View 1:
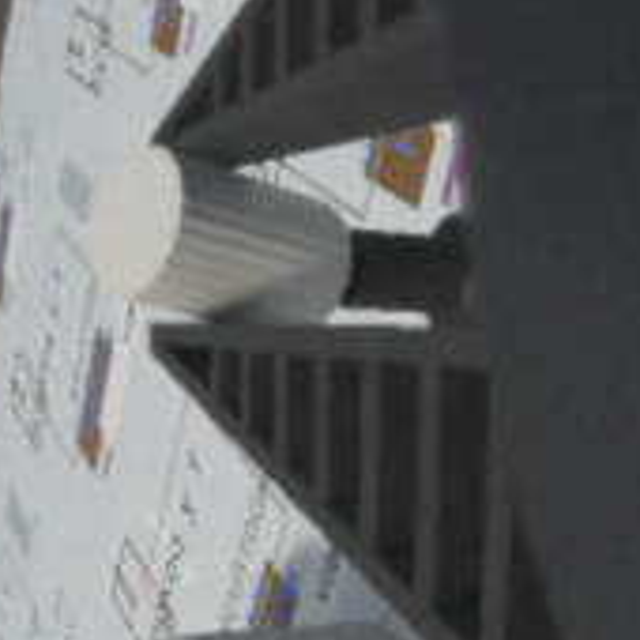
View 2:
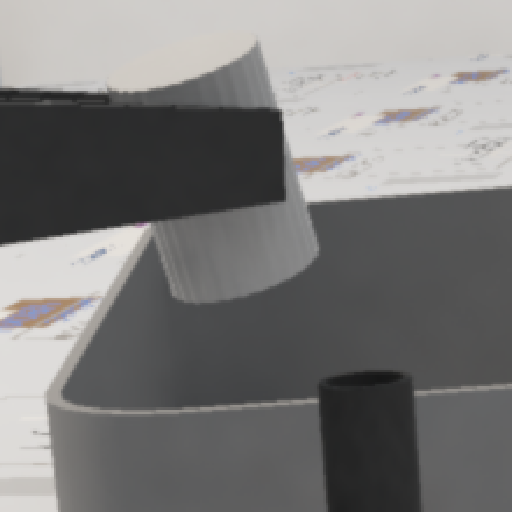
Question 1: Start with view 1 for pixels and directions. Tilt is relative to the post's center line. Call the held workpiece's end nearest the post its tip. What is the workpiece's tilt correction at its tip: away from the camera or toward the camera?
The tip needs 12° toward the camera.
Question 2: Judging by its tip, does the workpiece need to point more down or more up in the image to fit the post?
up
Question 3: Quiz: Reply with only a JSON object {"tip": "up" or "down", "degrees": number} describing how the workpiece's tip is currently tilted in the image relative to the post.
{"tip": "down", "degrees": 9}
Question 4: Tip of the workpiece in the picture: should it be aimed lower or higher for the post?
higher
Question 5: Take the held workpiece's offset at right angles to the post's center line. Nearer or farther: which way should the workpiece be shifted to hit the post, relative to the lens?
Farther
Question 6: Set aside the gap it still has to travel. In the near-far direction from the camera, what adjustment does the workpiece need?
Move it farther from the camera.
